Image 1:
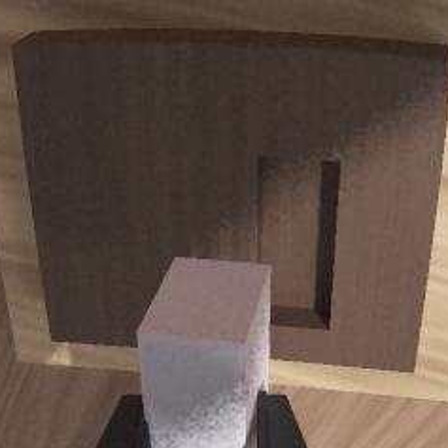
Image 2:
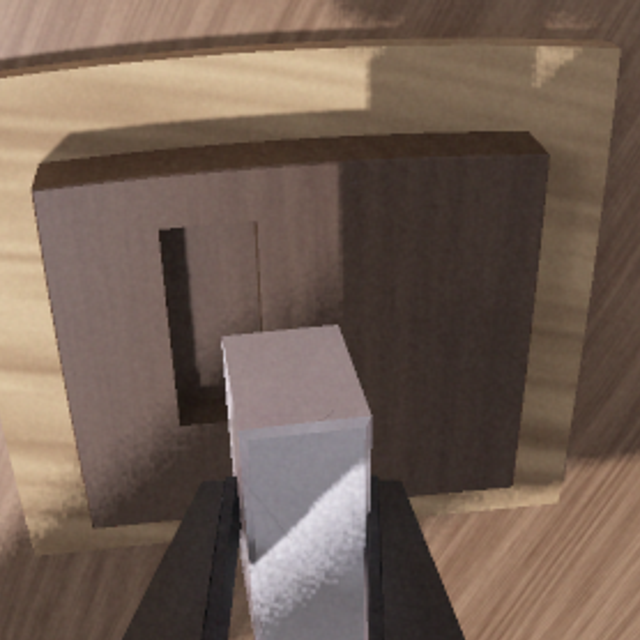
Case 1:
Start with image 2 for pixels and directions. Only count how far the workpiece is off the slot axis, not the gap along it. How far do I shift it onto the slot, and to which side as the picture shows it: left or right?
8 mm to the left
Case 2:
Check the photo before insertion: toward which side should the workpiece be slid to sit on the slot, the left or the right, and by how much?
The left, 8 mm
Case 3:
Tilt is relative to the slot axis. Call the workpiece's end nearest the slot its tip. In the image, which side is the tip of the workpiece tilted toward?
Left
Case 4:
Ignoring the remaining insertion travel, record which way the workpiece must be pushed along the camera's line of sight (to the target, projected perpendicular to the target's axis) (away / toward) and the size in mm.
Away, 1 mm
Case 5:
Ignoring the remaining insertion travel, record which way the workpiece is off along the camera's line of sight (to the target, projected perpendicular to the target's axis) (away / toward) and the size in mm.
Toward, 1 mm
